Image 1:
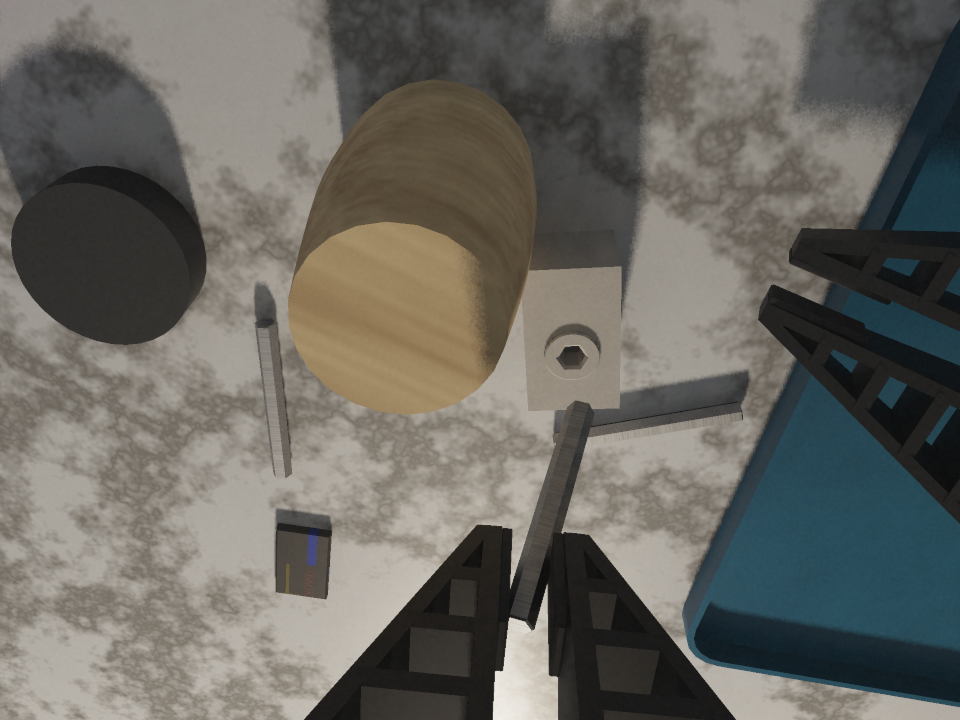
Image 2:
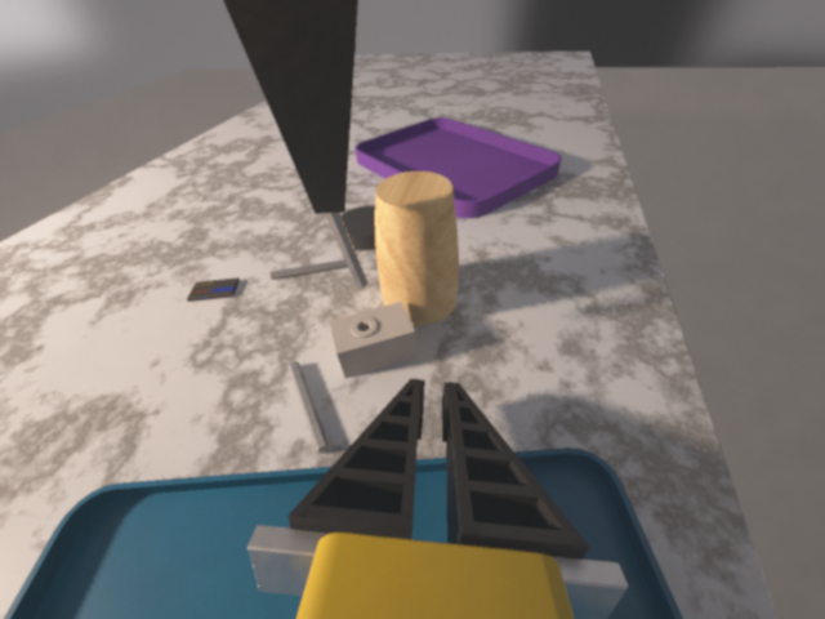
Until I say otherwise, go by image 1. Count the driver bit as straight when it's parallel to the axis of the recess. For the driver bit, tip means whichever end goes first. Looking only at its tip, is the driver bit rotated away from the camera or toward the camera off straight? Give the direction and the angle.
Toward the camera, 8°
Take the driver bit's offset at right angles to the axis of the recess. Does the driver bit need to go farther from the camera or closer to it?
Farther from the camera, by 4.0 mm.
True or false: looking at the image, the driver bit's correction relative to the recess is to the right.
False
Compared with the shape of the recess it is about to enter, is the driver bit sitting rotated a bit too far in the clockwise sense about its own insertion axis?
Yes
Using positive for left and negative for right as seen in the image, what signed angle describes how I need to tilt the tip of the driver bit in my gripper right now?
15°
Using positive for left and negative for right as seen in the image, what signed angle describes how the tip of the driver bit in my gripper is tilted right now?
-15°
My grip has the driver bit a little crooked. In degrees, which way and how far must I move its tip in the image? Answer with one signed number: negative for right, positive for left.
15°
